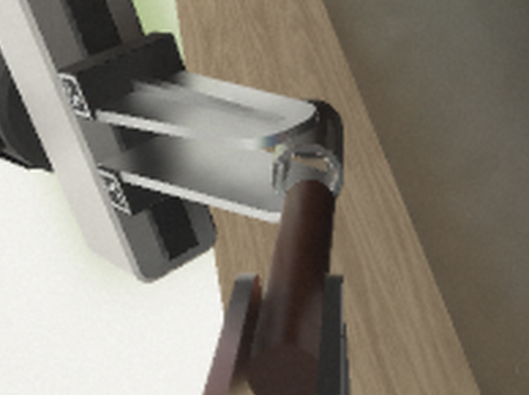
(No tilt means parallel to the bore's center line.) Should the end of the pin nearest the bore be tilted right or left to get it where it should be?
left
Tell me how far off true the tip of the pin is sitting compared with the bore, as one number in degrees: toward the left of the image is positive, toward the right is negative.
-2°
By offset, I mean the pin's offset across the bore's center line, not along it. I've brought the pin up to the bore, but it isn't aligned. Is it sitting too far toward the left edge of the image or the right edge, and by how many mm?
The right edge, 1.1 mm
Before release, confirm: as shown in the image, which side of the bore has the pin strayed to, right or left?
Right
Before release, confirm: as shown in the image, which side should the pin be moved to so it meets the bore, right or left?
Left
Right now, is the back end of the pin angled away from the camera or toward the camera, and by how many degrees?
Toward the camera, 2 degrees
